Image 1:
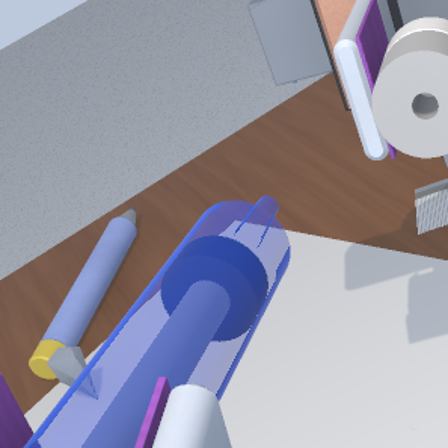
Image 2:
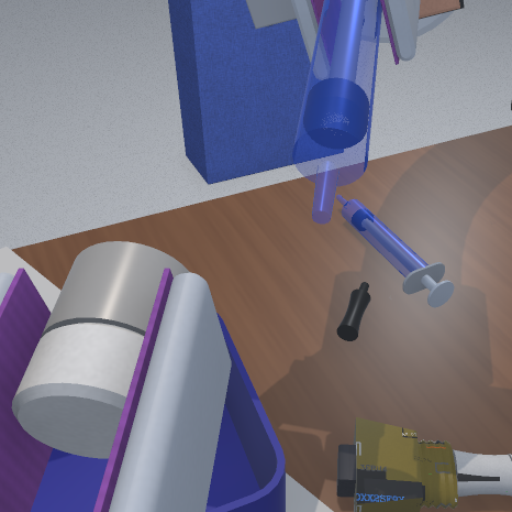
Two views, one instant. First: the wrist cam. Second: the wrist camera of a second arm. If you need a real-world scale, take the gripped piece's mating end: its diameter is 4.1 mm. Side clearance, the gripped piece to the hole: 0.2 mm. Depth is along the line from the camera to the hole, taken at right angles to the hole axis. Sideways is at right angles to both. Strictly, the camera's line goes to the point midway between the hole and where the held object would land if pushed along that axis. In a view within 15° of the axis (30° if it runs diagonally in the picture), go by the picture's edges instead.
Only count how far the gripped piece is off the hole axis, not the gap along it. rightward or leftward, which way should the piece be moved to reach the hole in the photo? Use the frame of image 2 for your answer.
leftward

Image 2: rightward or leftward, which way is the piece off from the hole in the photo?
rightward

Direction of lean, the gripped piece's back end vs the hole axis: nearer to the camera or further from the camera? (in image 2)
nearer

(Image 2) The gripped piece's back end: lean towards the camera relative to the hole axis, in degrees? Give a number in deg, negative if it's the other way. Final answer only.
2

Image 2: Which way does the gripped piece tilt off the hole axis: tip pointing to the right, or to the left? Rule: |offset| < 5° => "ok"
ok
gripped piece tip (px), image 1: (268, 205)
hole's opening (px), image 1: (425, 106)
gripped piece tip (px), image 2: (321, 217)
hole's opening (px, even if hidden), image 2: (136, 284)
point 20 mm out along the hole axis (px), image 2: (167, 194)
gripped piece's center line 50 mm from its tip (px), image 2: (345, 54)
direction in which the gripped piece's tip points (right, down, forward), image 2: [-0.07, 0.77, -0.63]
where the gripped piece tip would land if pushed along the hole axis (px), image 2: (311, 302)
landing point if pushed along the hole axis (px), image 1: (289, 161)
